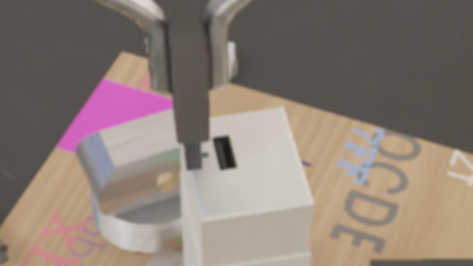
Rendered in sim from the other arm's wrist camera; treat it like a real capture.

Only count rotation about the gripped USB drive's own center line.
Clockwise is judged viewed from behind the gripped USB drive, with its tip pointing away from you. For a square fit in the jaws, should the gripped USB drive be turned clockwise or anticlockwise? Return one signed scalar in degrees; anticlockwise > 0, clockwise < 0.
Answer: 0
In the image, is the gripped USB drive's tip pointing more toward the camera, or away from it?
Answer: Away
